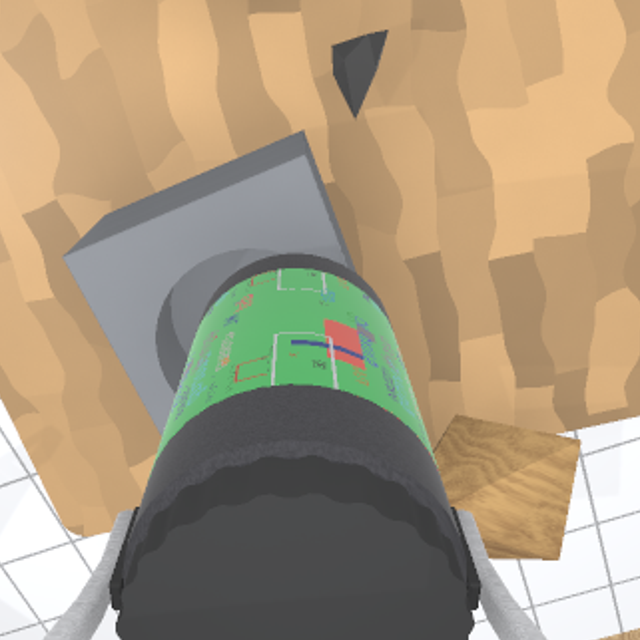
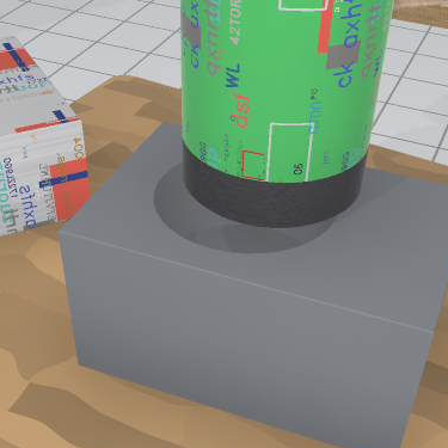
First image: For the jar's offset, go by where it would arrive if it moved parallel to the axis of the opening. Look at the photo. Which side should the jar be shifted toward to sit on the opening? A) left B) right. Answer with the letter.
A
